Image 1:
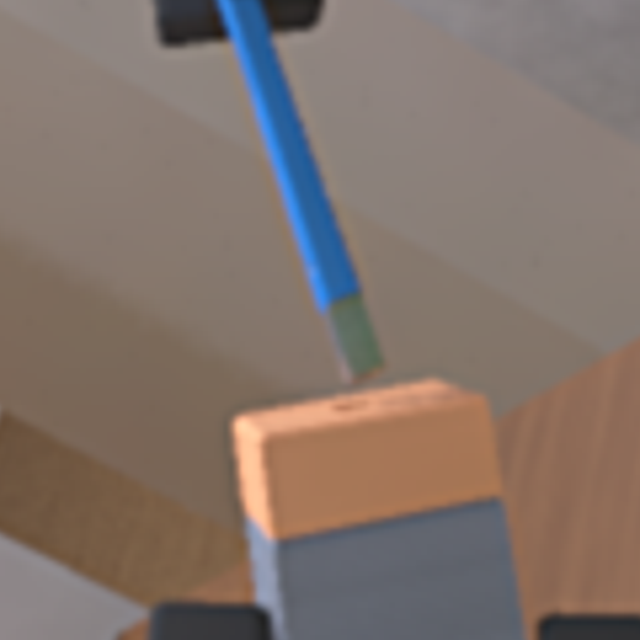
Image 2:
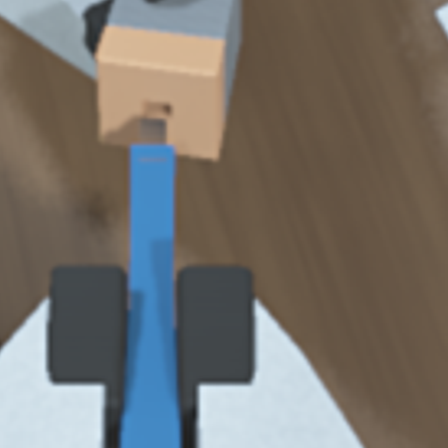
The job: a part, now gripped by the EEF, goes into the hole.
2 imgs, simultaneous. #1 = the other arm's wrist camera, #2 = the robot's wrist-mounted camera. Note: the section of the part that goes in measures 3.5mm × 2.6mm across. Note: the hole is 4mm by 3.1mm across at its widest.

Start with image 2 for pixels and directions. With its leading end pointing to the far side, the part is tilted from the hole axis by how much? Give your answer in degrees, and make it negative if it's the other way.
12
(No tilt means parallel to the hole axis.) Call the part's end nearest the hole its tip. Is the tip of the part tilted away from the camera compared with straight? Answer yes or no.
yes
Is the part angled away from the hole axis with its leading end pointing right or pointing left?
left
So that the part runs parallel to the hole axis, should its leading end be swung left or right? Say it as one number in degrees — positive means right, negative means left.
9
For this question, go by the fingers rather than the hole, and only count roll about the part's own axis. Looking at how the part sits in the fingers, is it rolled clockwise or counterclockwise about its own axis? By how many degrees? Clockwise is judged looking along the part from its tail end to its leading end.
Can't tell exactly from this view: probably between 25° clockwise and 4° counterclockwise. I'd look again from closer, or from another side.
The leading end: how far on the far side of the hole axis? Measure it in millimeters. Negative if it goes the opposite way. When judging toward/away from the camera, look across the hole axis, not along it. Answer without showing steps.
1.2
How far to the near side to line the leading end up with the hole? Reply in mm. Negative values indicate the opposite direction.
1.2
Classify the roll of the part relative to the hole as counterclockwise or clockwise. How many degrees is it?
Hard to tell from this view: somewhere between 12° clockwise and 17° counterclockwise. A closer look or another angle would help.
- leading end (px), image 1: (366, 377)
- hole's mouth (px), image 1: (354, 405)
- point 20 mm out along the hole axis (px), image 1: (313, 120)
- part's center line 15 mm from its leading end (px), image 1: (298, 175)
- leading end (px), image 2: (152, 126)
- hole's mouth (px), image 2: (156, 110)
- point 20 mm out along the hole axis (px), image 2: (124, 236)
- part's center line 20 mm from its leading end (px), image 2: (152, 237)
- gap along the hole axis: 1.8 mm
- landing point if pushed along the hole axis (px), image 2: (155, 116)
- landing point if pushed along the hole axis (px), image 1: (370, 403)
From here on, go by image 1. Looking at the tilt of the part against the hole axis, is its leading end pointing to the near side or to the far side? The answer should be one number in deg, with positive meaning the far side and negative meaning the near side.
-10
